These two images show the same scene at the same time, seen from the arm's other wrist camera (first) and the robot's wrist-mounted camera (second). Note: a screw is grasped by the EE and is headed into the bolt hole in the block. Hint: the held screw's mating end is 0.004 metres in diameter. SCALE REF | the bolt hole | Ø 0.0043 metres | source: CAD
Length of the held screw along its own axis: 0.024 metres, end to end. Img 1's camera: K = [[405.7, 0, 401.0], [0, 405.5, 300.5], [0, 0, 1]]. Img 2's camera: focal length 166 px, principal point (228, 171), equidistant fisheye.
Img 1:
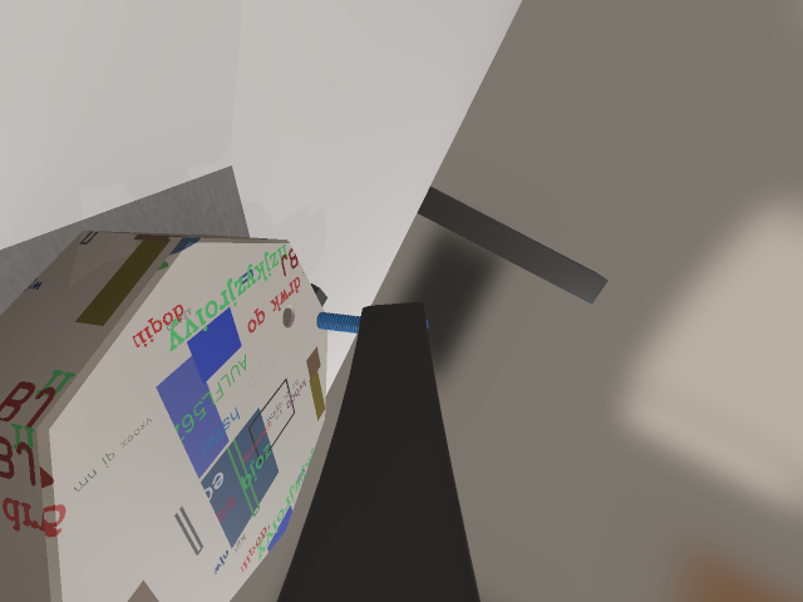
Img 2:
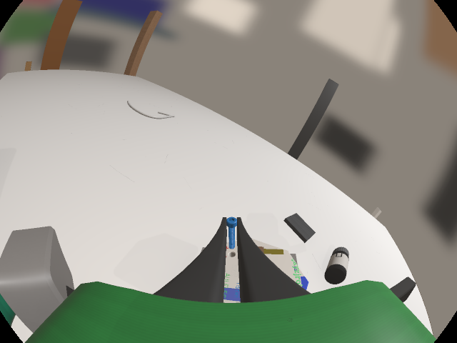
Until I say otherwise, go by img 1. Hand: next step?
It's lined up and straight, so slide it straight in.
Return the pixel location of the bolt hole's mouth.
(288, 316)
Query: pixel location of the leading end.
(320, 320)
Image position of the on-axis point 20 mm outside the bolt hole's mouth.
(371, 326)
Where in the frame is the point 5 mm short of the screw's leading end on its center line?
(340, 322)
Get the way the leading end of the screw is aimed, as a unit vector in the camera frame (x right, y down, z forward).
[-0.96, -0.09, 0.26]
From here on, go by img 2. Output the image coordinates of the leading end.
(231, 247)
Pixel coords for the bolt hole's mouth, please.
(231, 254)
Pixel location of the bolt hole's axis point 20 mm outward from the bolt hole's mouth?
(231, 234)
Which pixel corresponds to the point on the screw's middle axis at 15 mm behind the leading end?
(231, 231)
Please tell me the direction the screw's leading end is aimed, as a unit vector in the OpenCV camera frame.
[0.02, 0.92, 0.39]
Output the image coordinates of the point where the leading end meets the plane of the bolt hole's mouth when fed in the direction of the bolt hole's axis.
(231, 254)
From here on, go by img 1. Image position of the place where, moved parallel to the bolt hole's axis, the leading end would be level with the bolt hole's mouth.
(288, 316)
